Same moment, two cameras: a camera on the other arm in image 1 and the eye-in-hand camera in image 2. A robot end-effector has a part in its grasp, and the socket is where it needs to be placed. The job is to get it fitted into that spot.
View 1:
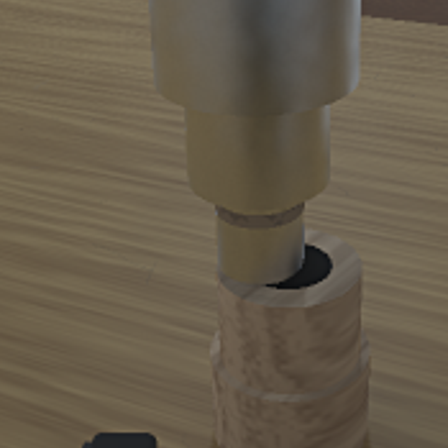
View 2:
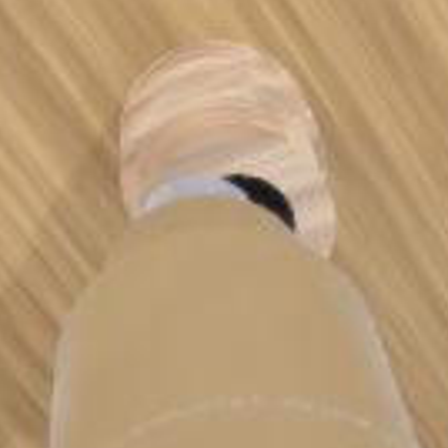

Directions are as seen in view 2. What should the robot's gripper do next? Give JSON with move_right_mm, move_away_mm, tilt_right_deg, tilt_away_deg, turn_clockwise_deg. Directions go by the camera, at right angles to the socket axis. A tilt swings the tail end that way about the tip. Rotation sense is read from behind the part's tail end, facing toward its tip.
{"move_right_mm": 5.5, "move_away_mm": 2.4, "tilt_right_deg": 0, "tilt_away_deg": 0, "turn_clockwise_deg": 0}
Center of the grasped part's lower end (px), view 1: (261, 261)
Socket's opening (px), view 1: (289, 264)
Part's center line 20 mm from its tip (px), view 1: (259, 171)
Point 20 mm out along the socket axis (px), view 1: (288, 175)
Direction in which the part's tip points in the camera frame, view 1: [0.00, 0.93, 0.37]
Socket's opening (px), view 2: (236, 229)
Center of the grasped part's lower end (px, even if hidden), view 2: (197, 227)
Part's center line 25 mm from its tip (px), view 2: (209, 312)
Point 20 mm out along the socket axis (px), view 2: (249, 294)
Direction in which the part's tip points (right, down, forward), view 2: [0.00, -0.35, 0.94]
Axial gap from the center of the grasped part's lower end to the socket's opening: 2.1 mm
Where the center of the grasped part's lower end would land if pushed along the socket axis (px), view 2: (196, 221)
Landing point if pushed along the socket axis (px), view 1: (261, 270)
